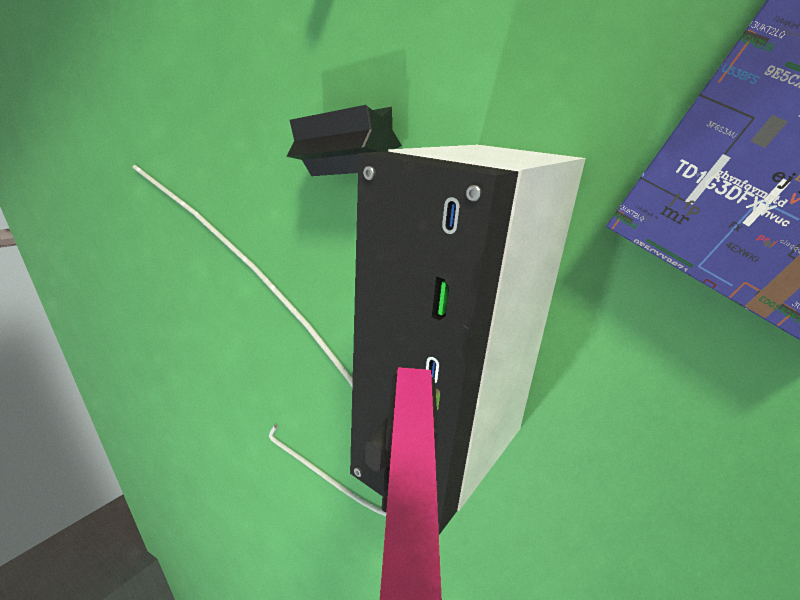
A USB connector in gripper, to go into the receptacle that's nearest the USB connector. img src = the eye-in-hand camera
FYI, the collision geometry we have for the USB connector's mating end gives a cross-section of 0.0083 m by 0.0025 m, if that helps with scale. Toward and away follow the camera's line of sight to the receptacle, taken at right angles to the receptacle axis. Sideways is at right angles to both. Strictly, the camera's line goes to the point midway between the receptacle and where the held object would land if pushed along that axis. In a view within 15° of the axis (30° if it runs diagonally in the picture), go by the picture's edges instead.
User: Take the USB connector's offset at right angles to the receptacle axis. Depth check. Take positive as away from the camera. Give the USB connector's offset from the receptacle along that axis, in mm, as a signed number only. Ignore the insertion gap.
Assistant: -5.1
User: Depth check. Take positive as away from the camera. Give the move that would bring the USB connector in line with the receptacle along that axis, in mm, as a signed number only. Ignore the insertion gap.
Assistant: +5.1
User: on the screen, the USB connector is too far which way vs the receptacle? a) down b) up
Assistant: a
